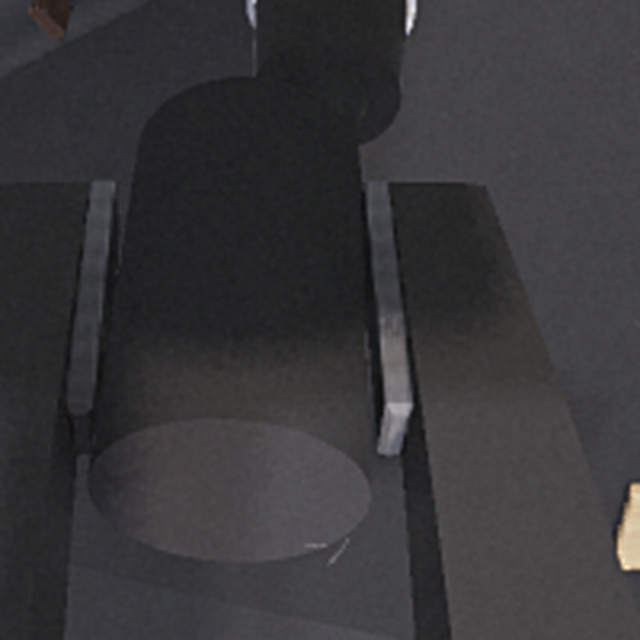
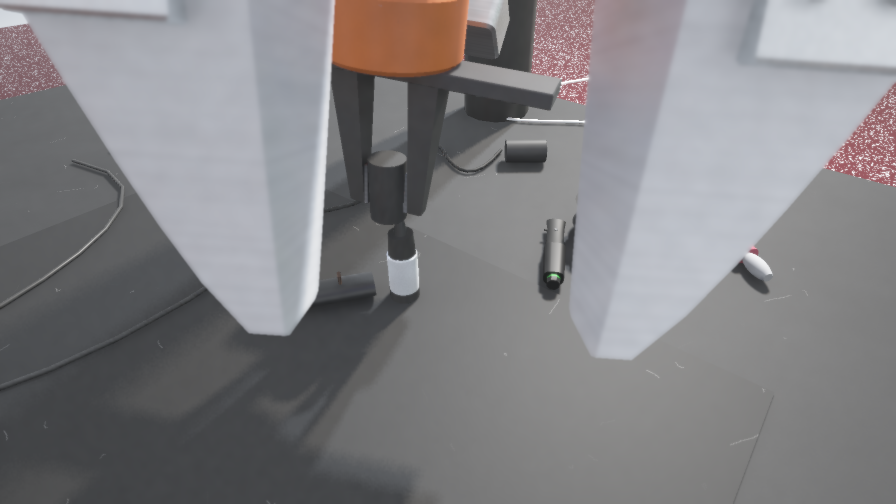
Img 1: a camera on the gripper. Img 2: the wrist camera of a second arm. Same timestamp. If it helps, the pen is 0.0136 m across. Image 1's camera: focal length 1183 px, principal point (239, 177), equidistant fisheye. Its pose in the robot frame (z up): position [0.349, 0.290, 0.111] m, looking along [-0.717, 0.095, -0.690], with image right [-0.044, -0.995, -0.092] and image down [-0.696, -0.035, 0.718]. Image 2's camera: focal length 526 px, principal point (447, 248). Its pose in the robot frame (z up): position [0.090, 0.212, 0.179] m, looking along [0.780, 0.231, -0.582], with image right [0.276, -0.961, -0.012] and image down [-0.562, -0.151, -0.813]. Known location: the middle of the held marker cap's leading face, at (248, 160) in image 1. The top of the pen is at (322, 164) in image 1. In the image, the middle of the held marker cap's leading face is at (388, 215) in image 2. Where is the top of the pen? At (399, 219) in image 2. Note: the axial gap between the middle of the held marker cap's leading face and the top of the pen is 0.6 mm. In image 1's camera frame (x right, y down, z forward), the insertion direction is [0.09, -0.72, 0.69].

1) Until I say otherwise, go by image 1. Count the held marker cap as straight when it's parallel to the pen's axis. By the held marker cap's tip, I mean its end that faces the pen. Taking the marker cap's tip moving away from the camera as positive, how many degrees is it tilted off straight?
2°
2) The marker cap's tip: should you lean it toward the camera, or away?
toward
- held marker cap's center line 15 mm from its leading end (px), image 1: (239, 312)
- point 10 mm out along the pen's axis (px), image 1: (316, 264)
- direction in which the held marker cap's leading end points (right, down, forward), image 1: [0.05, -0.70, 0.72]
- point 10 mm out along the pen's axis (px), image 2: (397, 200)
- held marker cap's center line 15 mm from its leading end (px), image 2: (387, 187)
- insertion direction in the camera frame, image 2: [0.01, 0.81, 0.58]
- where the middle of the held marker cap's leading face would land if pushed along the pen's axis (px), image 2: (388, 216)
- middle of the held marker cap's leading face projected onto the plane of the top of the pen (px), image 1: (249, 155)
